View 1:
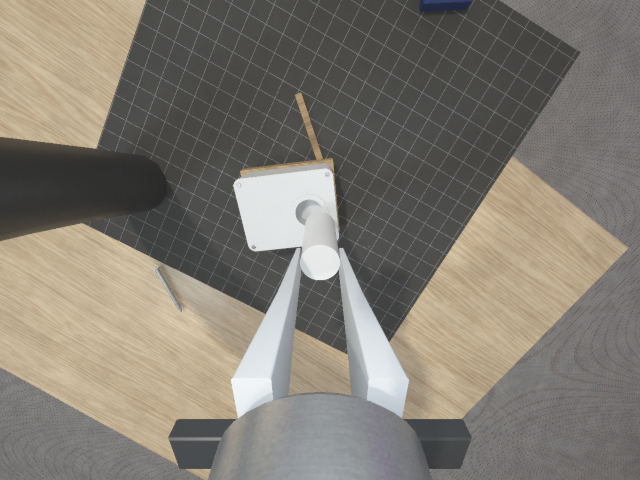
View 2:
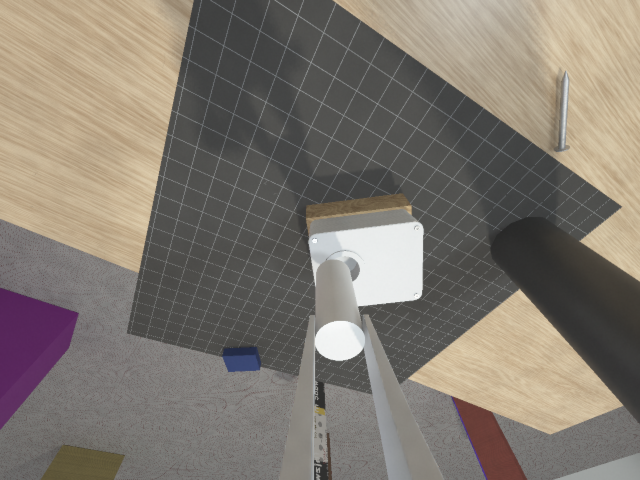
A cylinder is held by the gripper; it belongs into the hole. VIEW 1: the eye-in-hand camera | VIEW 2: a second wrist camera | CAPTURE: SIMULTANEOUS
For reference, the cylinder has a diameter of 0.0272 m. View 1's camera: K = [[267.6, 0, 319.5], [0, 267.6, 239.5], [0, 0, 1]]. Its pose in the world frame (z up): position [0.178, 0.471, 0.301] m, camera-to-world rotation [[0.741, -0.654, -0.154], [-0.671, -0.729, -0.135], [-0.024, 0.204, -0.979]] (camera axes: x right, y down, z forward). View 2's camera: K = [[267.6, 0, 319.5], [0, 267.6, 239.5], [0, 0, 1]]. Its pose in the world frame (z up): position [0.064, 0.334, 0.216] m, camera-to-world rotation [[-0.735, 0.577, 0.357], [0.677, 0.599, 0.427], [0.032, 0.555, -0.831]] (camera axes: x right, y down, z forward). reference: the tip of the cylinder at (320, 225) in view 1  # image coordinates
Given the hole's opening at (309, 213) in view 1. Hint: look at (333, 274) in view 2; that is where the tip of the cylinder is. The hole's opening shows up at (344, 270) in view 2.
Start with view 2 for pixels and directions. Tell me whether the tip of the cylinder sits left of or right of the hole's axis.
left

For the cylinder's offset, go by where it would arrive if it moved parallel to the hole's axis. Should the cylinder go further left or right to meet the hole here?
right
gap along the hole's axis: 18 mm
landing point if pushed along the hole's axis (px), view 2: (332, 264)
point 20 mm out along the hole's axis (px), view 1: (308, 219)
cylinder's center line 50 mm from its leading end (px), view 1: (320, 248)
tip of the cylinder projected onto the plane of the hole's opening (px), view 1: (320, 219)
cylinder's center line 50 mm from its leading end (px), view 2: (337, 314)

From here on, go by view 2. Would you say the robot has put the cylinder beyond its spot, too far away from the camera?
No

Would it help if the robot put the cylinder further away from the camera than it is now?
Yes

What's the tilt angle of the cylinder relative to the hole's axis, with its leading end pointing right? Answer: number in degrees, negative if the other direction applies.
0
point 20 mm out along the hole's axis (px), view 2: (346, 282)
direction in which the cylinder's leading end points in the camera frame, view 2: [-0.01, -0.37, 0.93]

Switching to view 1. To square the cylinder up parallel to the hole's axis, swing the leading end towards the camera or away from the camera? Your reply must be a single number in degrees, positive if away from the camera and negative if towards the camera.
0

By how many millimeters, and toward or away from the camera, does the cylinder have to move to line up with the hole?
6 mm toward the camera.

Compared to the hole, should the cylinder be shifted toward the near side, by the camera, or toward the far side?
Toward the near side, 6 mm.
